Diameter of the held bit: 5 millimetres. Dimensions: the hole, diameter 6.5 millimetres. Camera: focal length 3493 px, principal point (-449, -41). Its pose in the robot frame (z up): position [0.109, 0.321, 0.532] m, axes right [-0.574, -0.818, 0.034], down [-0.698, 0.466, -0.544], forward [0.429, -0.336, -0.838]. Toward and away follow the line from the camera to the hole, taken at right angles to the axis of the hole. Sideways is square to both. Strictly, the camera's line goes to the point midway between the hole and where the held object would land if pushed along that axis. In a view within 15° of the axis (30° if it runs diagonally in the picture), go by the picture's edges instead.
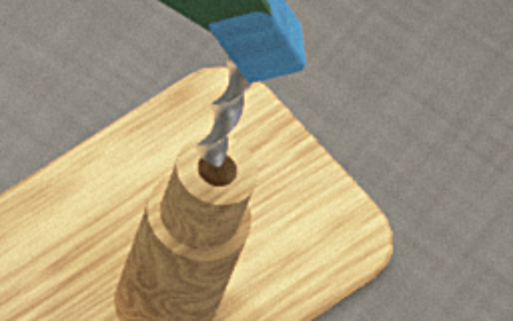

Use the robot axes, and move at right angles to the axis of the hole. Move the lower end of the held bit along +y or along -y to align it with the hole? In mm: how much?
3.7 mm -y
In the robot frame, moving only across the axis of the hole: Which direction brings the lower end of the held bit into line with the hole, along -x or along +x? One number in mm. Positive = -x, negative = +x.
+0.1
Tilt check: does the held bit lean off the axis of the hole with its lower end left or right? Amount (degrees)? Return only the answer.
0.2° right
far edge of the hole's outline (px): (223, 153)
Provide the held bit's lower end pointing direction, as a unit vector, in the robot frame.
[0.00, 0.00, -1.00]
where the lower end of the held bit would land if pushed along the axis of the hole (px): (199, 180)
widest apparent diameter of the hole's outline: 41 px
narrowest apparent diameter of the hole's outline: 34 px
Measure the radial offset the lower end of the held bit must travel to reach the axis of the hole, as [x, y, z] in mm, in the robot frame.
[-0.1, -3.7, 0.0]
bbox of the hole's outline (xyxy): [197, 151, 237, 186]
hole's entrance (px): (217, 169)
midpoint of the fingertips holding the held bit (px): (268, 12)
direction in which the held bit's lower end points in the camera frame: [-0.03, 0.55, 0.84]
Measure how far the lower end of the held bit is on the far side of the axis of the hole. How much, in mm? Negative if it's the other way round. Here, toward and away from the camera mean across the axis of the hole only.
-3.2
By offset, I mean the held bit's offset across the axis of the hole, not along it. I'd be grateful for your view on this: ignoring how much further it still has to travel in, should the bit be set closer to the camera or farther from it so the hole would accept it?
farther
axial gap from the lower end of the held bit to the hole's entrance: 7.9 mm
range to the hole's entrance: 56.9 cm
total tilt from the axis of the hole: 0.3°
